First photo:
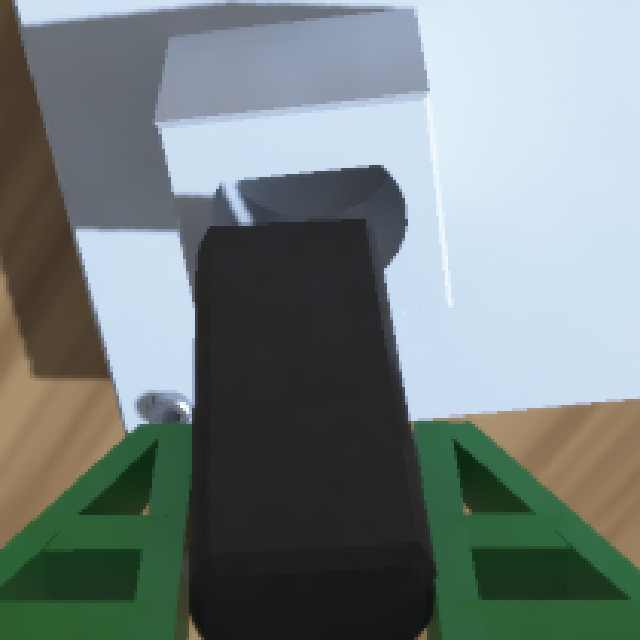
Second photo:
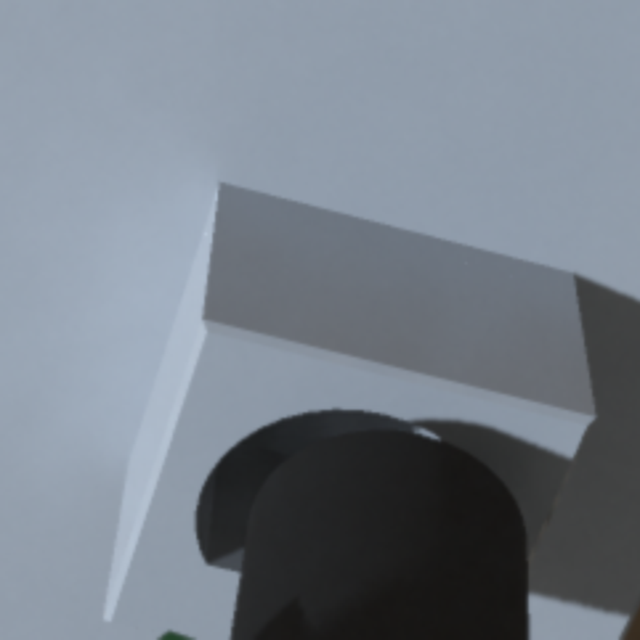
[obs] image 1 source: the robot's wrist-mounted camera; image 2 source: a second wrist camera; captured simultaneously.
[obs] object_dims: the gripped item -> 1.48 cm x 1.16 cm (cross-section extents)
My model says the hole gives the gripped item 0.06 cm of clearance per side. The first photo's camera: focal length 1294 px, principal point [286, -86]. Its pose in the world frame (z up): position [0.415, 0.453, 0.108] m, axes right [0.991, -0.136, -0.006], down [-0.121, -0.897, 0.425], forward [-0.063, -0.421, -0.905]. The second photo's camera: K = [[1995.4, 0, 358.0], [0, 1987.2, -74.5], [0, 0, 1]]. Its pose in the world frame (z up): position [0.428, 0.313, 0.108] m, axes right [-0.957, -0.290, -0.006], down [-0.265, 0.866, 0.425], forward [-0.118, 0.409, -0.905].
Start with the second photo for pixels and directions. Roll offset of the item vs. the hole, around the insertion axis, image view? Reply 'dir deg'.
cw 7
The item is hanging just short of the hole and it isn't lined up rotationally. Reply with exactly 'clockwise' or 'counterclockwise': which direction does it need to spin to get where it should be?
counterclockwise
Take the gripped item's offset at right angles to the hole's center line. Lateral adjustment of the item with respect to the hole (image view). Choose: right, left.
Left
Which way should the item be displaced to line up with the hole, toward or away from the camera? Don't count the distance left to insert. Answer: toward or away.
away
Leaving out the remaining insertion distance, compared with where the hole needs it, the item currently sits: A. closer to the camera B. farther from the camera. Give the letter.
A
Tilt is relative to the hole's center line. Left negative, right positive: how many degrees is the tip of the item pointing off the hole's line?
3°
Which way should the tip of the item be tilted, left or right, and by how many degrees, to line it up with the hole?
Left, 3 degrees
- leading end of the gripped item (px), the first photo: [288, 258]
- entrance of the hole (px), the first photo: [308, 221]
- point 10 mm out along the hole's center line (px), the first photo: [310, 307]
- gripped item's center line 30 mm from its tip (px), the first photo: [313, 590]
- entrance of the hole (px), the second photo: [342, 526]
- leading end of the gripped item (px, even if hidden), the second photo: [387, 531]
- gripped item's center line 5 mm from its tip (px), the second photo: [383, 598]
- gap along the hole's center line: 2 mm
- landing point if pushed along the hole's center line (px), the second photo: [387, 507]
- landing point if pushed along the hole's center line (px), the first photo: [288, 243]
